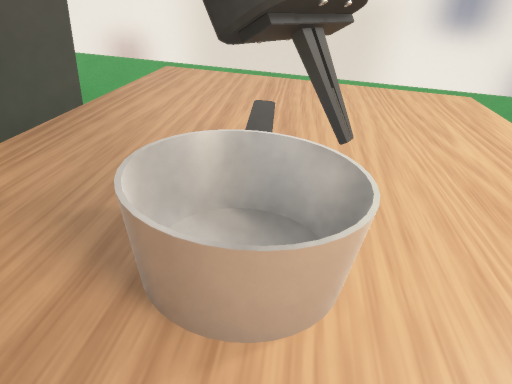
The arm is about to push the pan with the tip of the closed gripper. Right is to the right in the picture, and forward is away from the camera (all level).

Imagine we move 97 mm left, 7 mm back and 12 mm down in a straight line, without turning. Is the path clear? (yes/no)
yes
